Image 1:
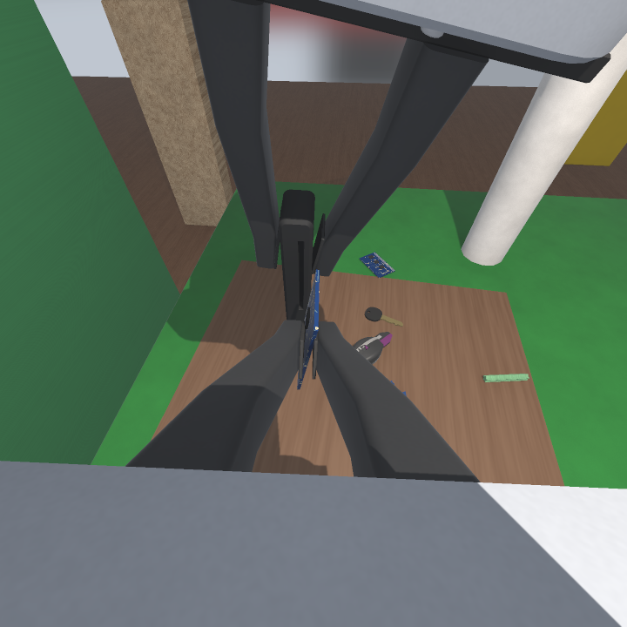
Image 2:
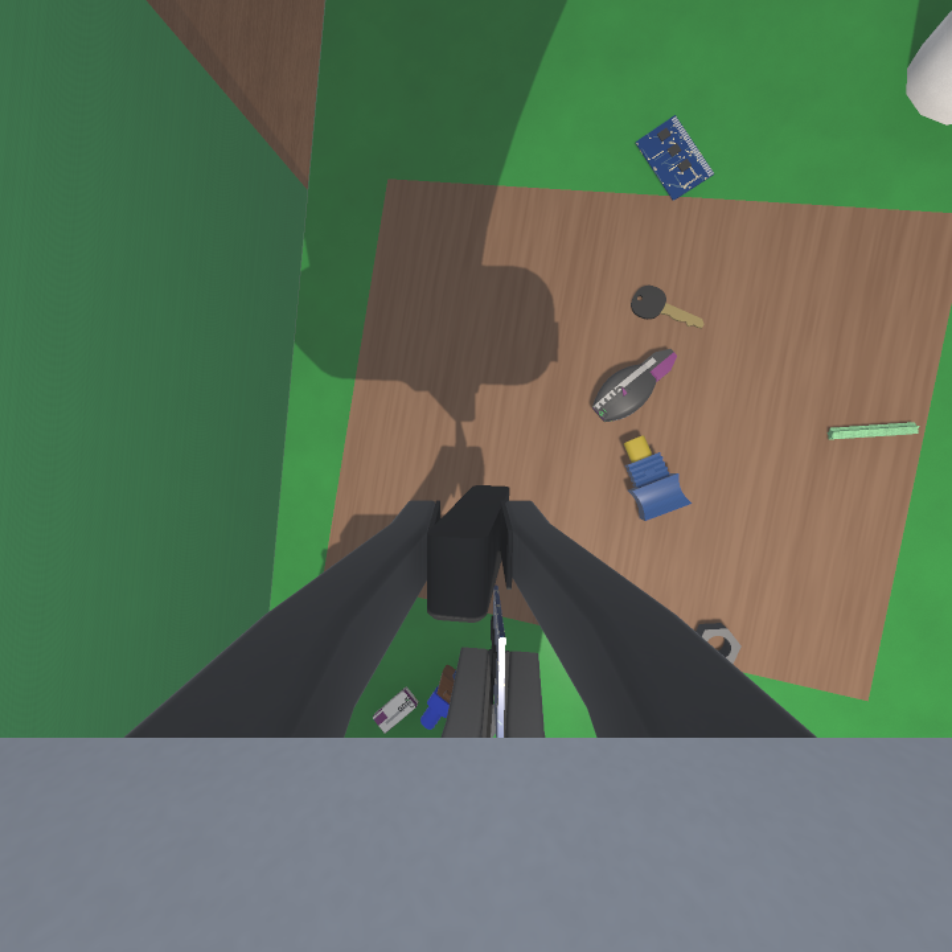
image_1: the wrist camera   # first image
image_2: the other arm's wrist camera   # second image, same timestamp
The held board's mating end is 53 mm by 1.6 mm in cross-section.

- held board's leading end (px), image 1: (308, 307)
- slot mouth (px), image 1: (300, 280)
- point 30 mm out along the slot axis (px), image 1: (296, 332)
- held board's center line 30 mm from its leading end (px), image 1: (306, 360)
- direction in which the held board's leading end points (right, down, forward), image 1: [0.04, -0.79, 0.61]
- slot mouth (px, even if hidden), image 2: (482, 571)
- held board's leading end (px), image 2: (498, 606)
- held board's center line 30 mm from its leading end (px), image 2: (496, 698)
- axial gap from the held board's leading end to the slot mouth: 13 mm
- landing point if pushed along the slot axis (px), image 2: (499, 567)
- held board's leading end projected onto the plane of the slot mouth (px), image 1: (310, 287)
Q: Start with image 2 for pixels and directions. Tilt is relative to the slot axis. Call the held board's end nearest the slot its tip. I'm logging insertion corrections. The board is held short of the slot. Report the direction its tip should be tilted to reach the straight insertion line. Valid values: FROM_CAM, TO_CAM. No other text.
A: TO_CAM
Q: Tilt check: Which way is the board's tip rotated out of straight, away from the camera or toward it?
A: The tip is rotated 6° away from the camera.
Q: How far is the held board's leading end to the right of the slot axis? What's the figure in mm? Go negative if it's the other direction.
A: +5
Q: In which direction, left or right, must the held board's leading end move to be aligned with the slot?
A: left
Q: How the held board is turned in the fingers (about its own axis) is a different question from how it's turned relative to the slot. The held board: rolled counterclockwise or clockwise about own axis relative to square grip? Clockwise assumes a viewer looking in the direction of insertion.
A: clockwise
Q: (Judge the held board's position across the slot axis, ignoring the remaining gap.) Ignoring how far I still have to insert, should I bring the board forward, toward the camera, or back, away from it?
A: I should bring it forward.
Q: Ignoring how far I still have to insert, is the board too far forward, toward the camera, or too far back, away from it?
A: It's too far back.
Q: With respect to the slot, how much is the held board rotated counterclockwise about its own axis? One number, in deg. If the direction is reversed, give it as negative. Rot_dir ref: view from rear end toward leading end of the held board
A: -7
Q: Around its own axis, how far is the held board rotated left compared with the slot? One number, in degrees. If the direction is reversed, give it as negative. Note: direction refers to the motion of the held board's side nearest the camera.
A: -7
